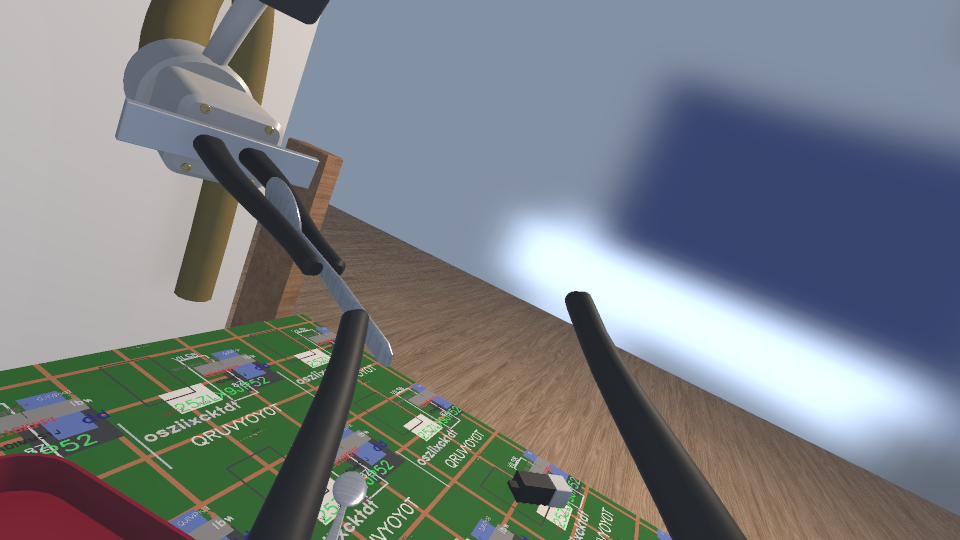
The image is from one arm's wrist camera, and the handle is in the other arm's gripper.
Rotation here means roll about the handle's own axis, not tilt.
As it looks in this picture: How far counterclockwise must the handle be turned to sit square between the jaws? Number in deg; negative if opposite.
-15
